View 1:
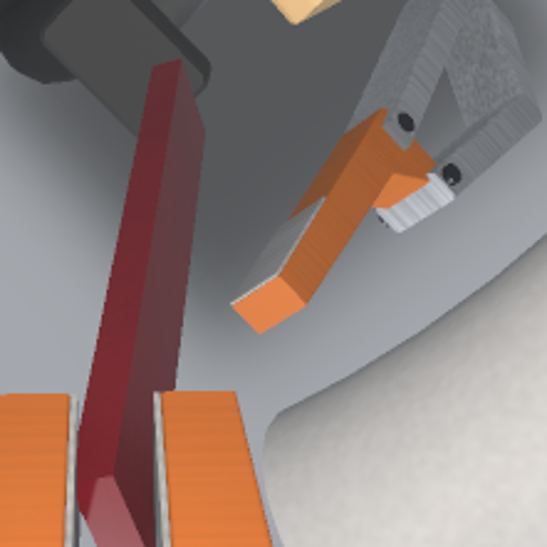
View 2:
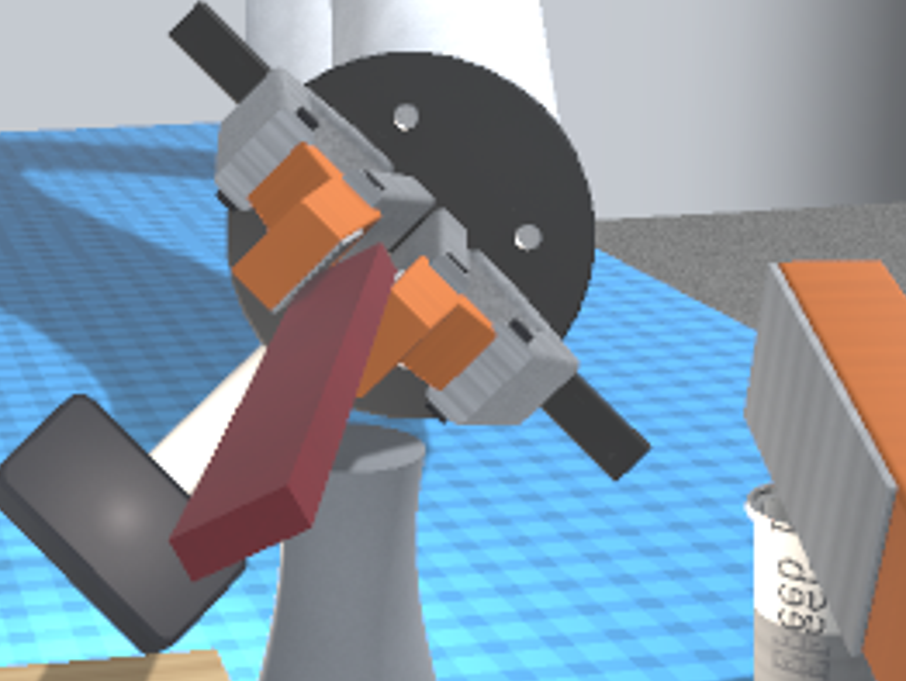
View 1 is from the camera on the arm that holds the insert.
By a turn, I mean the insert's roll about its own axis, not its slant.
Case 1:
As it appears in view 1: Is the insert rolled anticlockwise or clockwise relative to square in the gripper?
anticlockwise
